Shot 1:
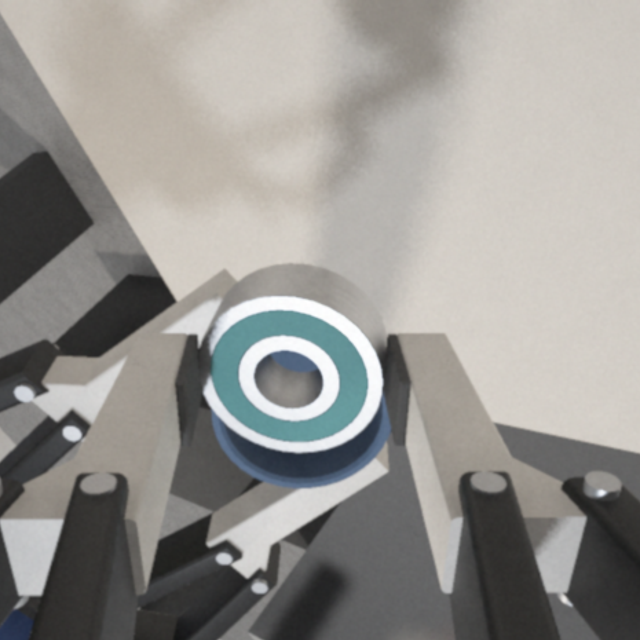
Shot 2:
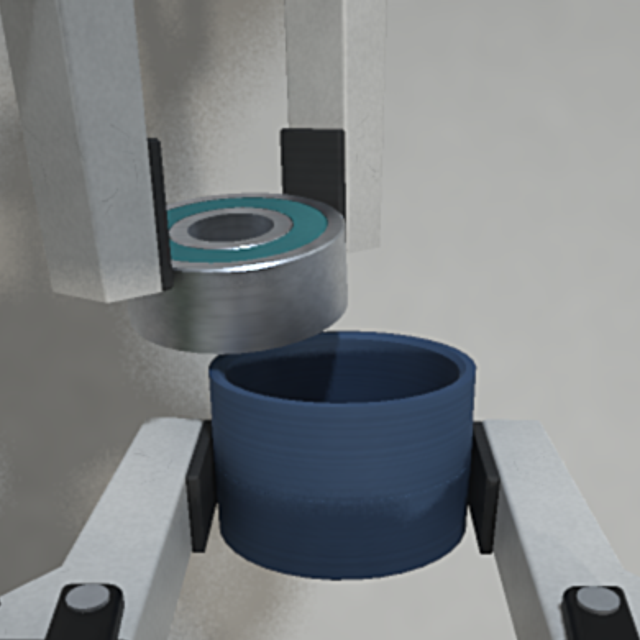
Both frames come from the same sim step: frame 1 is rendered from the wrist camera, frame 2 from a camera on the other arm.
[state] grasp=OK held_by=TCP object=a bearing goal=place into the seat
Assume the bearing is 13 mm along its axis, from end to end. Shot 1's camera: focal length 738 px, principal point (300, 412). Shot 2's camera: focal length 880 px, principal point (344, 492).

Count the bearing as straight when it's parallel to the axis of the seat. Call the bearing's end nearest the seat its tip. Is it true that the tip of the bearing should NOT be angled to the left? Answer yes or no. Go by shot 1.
no

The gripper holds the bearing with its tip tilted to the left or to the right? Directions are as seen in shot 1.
The tip is tilted to the right.

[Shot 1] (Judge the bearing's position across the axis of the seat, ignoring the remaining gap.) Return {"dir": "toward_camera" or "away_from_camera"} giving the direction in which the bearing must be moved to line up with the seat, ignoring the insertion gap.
{"dir": "away_from_camera"}

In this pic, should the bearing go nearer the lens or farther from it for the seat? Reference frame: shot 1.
Farther

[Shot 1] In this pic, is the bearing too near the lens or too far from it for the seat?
Too near

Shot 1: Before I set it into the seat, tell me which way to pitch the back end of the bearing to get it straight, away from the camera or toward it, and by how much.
Toward the camera by 5°
